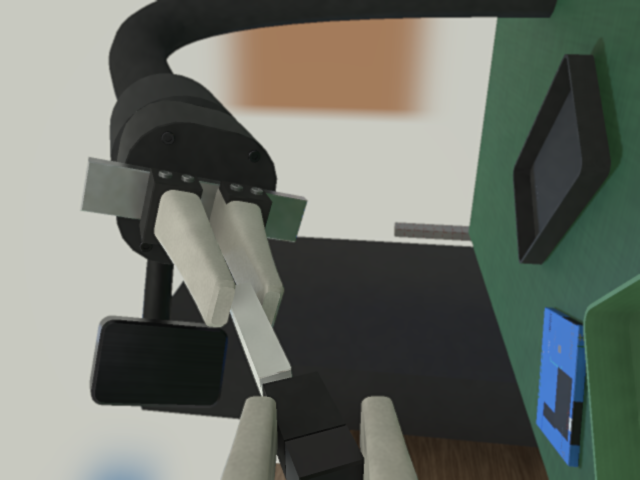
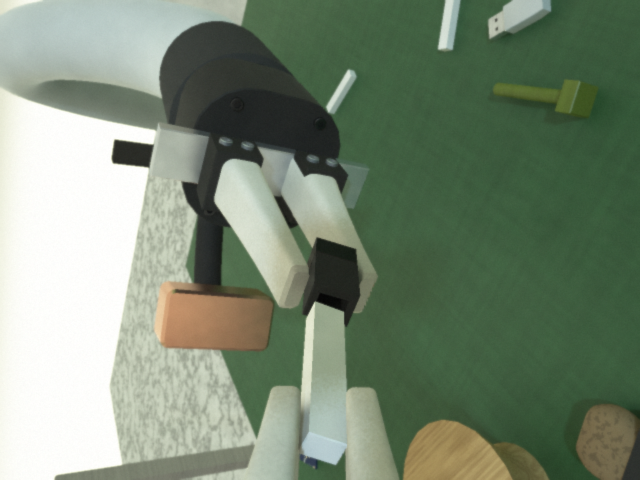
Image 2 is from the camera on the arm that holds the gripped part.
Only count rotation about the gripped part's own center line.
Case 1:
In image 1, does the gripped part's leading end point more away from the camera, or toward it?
Toward

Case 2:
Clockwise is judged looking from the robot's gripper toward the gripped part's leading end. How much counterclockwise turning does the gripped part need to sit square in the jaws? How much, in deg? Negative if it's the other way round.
22

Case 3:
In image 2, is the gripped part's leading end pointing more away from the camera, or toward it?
Away

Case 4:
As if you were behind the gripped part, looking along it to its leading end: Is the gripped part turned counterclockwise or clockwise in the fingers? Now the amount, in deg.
Clockwise, 22 degrees
